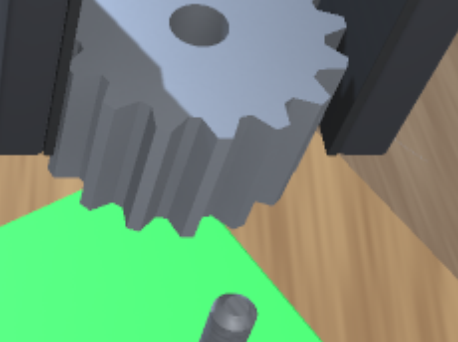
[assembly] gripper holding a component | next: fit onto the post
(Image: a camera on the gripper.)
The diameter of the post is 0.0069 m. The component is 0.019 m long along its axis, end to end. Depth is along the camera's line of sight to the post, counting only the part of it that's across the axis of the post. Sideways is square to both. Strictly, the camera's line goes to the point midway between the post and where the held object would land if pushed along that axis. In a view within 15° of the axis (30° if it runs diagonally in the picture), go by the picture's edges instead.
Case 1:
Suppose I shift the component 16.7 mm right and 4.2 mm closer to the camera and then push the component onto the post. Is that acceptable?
Not yet. Tilt the component's top 3° left, pivoting on its bottom. Then make that move, and guide it straight on.
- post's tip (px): x=236, y=306
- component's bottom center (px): x=165, y=131
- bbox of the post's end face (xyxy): [224, 296, 248, 316]
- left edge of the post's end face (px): x=224, y=302
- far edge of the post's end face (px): x=239, y=296
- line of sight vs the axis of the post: 34°
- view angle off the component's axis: 43°
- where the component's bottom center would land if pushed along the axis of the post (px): x=137, y=255
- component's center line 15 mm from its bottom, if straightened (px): x=185, y=49
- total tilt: 3°
